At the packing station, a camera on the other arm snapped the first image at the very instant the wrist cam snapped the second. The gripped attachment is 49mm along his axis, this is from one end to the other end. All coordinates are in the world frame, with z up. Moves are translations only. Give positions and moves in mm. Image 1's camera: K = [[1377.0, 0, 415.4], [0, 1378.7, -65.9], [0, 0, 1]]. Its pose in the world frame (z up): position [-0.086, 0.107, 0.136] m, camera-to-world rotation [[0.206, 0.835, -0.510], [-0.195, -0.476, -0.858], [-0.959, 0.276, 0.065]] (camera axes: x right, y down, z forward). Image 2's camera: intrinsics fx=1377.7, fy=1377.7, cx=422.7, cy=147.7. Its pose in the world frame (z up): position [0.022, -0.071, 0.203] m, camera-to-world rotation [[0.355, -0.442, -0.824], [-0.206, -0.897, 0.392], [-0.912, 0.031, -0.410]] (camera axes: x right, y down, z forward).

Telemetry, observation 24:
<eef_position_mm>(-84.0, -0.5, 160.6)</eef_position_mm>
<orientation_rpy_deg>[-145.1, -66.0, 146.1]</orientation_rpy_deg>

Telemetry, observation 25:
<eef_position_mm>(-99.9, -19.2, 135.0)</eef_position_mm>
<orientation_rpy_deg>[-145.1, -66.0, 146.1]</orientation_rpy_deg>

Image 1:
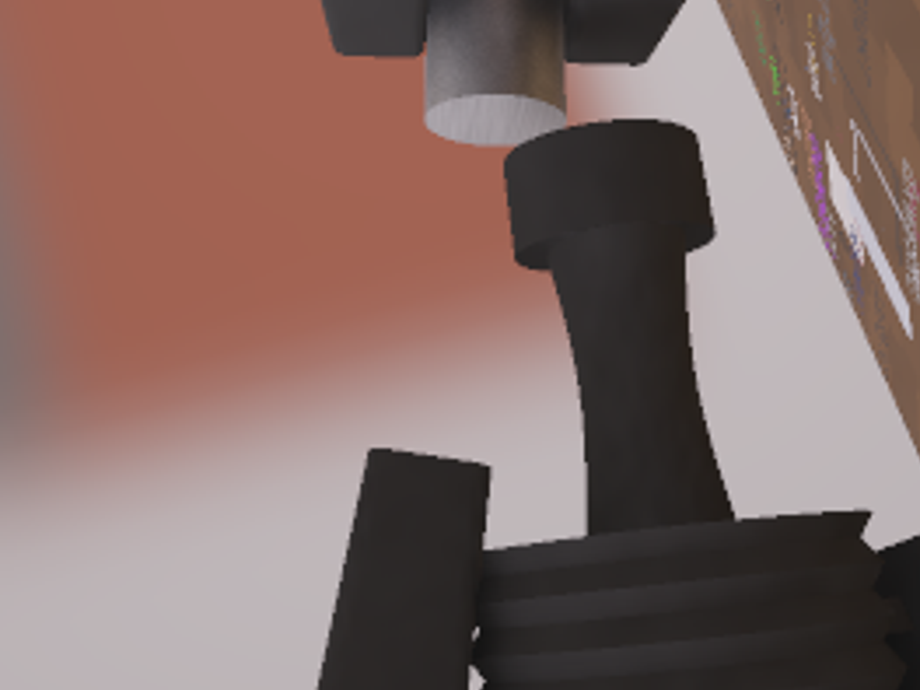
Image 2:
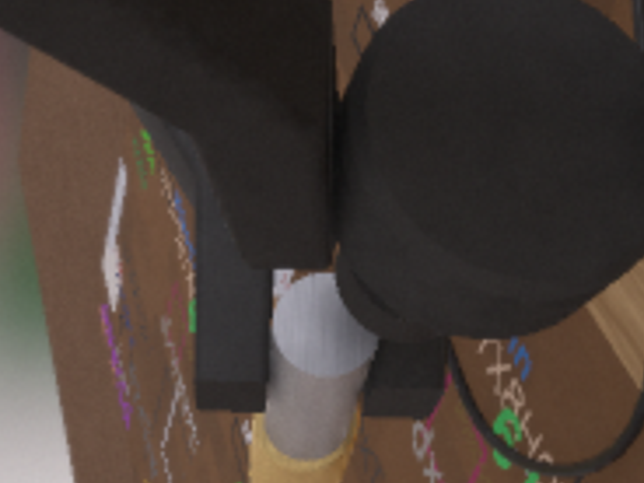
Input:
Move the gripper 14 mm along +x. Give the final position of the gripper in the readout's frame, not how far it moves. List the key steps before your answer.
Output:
Now at (-99.9, -19.2, 135.0)
Move by (14.0, 0.0, 0.0)
x: -99.9 + 14.0 = -85.9
y: -19.2 + 0.0 = -19.2
z: 135.0 + 0.0 = 135.0
=> (-85.9, -19.2, 135.0)

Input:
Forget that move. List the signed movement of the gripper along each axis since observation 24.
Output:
(-15.9, -18.7, -25.6)

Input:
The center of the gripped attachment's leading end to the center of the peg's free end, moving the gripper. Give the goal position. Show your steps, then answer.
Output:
Now at (-99.9, -19.2, 135.0)
Move by (-7.0, -3.4, 8.9)
x: -99.9 - 7.0 = -106.9
y: -19.2 - 3.4 = -22.6
z: 135.0 + 8.9 = 143.9
=> (-106.9, -22.6, 143.9)
